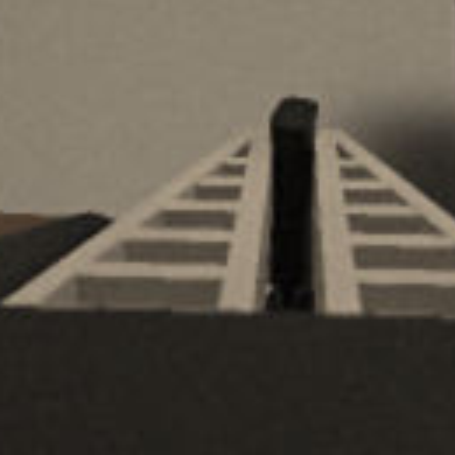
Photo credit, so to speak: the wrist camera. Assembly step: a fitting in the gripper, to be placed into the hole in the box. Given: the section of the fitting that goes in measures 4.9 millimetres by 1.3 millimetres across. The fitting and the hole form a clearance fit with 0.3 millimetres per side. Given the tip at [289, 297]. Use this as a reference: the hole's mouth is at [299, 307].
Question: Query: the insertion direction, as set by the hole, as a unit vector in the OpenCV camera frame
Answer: [0.27, 0.88, 0.39]

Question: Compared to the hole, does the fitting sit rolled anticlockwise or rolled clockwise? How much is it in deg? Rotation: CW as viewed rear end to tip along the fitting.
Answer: Hard to tell from this view: somewhere between 35° clockwise and 8° anticlockwise. I'd look again from closer, or from another side.

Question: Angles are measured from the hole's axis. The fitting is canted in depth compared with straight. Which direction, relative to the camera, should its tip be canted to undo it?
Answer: Toward the camera

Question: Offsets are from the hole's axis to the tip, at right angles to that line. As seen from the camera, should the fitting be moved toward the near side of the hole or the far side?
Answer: near

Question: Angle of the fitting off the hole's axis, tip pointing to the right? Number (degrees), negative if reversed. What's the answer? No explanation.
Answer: -15

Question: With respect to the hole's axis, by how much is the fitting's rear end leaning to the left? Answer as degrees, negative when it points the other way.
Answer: -15

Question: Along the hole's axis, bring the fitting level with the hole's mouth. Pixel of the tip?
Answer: [291, 302]

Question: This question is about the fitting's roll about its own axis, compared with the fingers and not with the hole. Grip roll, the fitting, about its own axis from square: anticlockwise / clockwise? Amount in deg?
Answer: Can't tell exactly from this view: probably between 37° clockwise and 7° anticlockwise. A closer look or another angle would help.

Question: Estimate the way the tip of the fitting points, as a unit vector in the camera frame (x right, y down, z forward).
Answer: [-0.01, 0.86, 0.52]

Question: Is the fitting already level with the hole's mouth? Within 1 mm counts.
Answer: yes

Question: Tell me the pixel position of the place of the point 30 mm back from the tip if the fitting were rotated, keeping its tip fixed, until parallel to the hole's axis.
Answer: [233, 126]

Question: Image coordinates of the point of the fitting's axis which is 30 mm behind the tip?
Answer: [293, 133]
